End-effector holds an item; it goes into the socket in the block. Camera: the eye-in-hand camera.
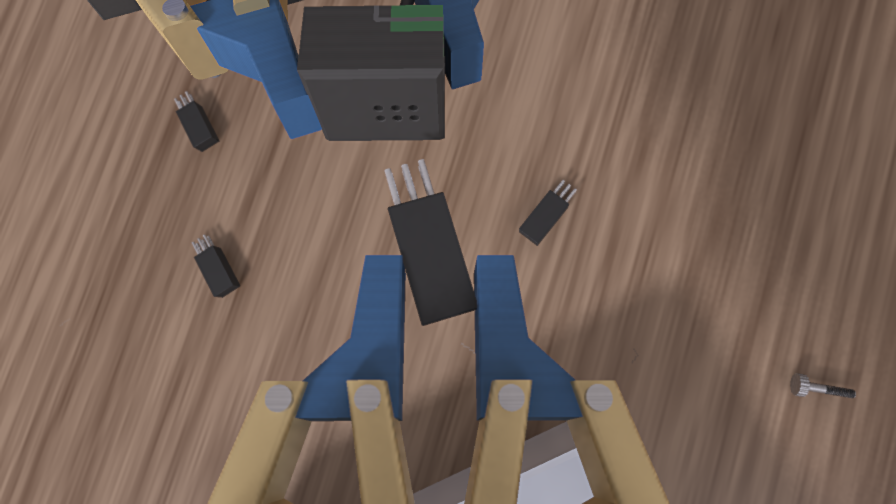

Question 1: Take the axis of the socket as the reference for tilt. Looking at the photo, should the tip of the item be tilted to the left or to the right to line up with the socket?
To the right.
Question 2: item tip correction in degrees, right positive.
18
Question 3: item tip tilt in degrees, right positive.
-18
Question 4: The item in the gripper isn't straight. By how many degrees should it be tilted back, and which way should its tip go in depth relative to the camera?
11°, tip away from the camera
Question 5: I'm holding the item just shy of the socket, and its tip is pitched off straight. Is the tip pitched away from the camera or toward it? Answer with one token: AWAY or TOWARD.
TOWARD
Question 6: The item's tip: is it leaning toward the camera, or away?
toward
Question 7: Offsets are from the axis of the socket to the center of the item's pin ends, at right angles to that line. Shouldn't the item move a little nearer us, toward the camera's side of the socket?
Yes
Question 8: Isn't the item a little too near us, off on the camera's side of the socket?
No
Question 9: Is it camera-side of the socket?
No.
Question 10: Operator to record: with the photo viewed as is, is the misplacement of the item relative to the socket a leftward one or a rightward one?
Rightward
